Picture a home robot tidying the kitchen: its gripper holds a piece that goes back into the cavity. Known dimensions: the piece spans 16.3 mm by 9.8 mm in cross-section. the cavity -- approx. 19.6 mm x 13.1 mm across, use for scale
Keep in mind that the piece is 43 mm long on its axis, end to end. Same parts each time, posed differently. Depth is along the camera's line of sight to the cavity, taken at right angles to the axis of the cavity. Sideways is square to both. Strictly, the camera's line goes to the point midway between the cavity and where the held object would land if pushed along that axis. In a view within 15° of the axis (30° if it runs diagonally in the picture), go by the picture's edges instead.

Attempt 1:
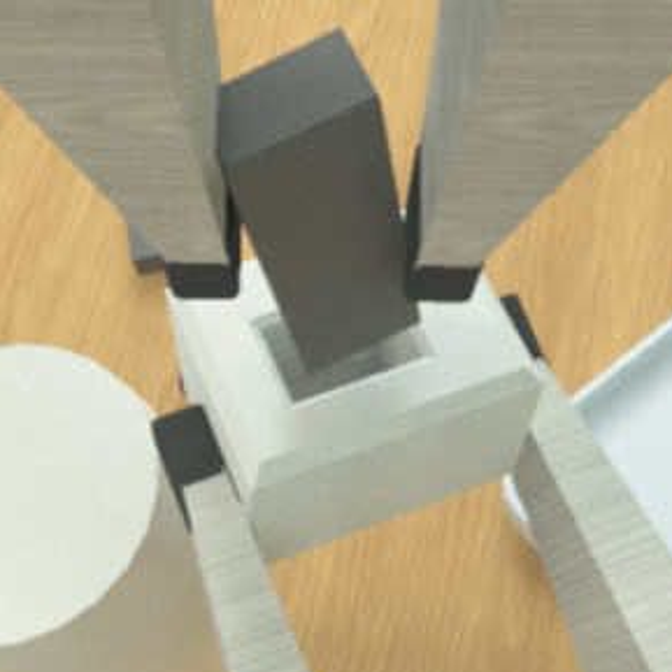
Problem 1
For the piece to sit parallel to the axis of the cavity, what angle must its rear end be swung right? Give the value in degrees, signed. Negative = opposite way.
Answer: +10

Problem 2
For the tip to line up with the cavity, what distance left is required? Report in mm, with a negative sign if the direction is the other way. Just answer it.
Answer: +1

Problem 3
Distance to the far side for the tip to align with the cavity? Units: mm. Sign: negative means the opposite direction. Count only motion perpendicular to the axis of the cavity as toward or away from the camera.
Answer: +2

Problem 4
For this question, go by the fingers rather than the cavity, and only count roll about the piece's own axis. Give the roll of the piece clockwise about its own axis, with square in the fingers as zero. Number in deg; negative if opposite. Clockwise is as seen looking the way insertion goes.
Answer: -24

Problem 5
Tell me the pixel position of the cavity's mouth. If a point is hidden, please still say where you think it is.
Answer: (341, 338)

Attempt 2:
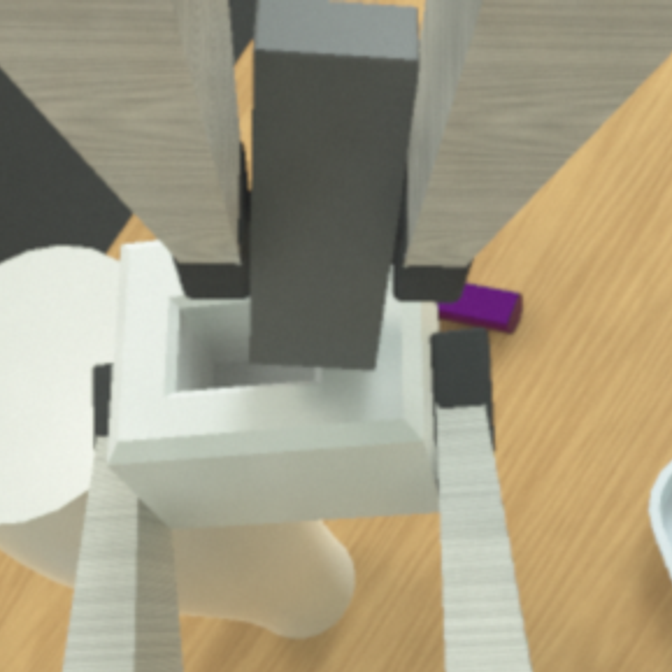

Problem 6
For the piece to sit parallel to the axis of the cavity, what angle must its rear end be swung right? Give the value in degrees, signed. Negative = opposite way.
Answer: -20

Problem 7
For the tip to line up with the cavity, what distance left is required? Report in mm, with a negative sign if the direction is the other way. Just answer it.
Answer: +8

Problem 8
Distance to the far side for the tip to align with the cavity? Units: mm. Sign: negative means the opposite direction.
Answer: +7

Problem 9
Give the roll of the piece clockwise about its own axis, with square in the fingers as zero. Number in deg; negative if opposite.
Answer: +1

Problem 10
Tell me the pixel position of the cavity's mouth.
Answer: (243, 339)

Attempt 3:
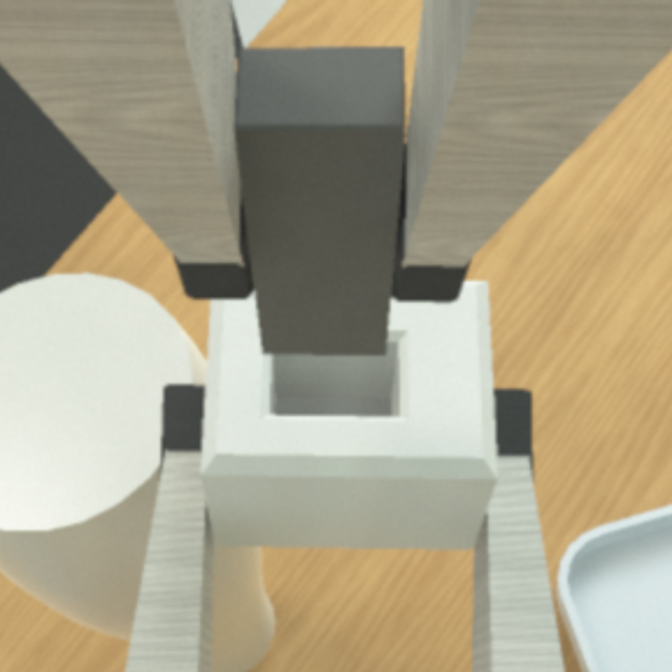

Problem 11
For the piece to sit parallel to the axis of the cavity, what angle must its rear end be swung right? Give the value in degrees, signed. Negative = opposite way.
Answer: +1

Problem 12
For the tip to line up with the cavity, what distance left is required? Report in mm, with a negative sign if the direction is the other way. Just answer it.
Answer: -2

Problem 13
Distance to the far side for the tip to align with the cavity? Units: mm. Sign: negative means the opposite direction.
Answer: +4

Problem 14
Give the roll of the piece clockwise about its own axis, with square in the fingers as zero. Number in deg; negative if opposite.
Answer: 0

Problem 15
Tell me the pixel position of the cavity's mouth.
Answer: (335, 374)

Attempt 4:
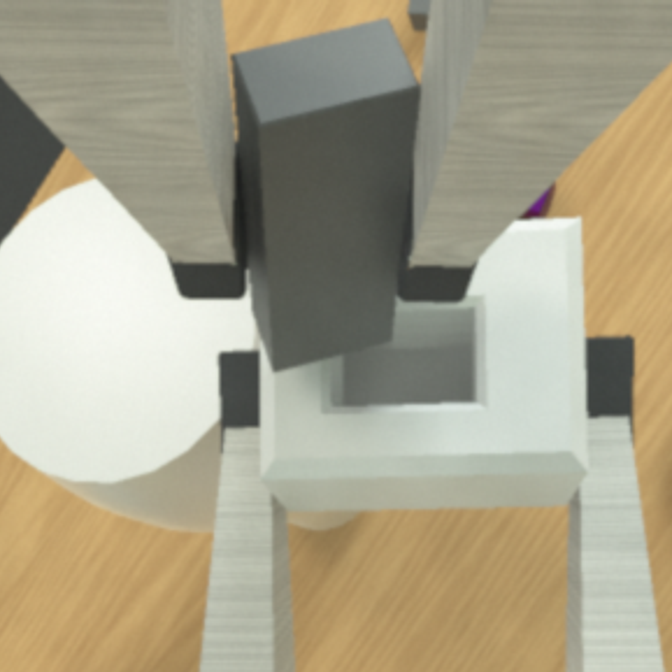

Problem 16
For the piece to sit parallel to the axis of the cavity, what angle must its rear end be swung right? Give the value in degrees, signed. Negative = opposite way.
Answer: -10

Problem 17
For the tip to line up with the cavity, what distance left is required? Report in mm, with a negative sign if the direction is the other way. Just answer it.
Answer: -10

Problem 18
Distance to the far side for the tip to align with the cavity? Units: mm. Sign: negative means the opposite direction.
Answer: -5

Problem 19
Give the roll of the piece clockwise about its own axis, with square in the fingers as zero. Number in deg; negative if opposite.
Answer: -18

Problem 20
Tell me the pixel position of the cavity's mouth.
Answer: (402, 354)

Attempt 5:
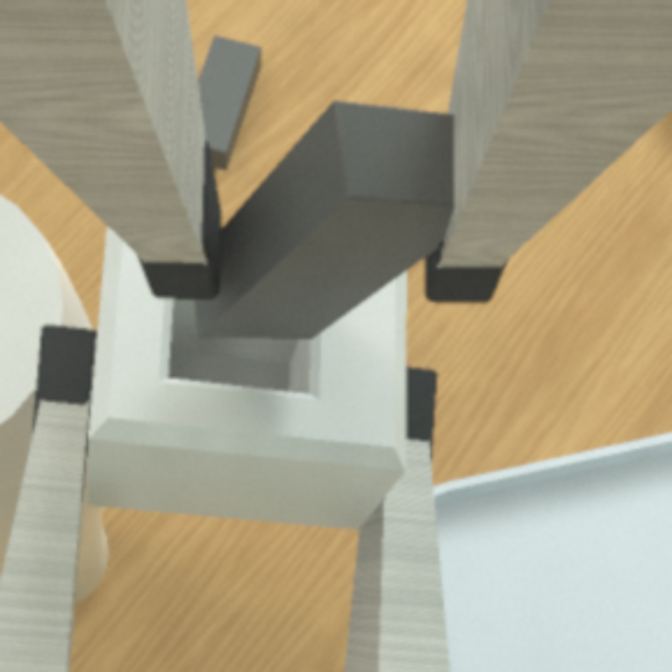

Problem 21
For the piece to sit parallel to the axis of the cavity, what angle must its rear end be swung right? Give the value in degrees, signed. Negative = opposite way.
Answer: -15

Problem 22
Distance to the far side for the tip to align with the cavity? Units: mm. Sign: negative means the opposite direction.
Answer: -2

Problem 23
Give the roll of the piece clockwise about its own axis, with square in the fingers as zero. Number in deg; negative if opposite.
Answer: -9

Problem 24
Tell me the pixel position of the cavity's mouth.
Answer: (242, 339)

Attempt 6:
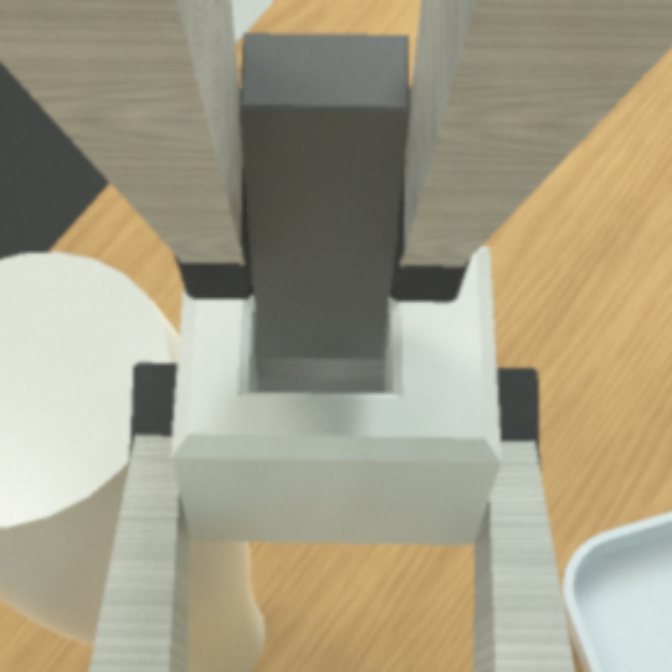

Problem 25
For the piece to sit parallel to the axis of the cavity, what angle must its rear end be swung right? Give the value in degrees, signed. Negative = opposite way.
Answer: 0

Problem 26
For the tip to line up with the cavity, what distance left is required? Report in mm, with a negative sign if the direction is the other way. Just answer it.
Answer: 0

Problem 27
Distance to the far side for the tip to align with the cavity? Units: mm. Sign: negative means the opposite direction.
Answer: 0

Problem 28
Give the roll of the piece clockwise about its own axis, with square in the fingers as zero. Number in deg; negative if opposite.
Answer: 0

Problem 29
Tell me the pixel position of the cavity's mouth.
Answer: (321, 347)

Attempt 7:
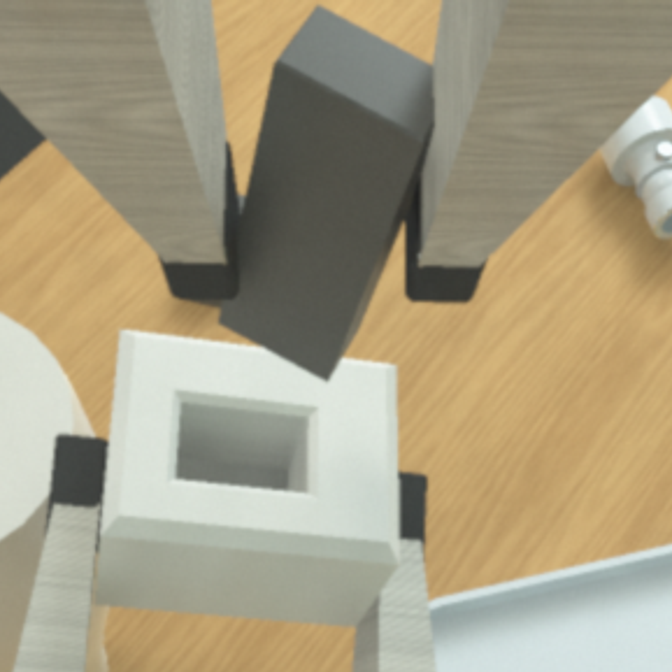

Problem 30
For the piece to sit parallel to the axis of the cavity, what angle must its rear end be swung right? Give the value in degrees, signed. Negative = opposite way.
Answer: 0

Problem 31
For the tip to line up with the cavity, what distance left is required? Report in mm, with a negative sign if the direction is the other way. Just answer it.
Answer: +1

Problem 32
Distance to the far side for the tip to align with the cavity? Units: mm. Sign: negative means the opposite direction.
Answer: -6

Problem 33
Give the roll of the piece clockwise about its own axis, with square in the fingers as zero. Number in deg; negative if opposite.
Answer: +25

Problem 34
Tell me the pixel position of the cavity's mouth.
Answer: (244, 443)

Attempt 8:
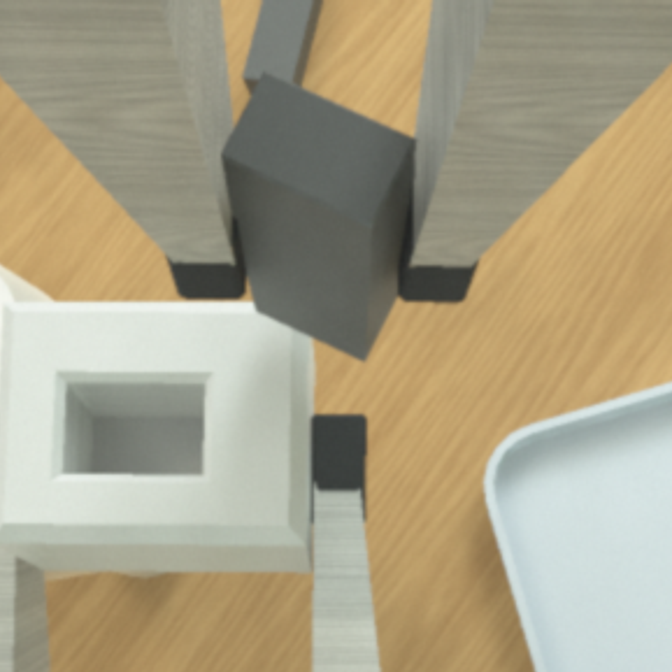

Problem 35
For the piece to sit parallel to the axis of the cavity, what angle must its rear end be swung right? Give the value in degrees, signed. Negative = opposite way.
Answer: +1

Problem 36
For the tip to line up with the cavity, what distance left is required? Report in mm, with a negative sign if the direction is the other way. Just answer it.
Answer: +30

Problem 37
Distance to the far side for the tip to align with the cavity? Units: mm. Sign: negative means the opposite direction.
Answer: -6

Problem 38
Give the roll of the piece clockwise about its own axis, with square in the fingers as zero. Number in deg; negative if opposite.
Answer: +25

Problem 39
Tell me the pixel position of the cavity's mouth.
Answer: (132, 426)
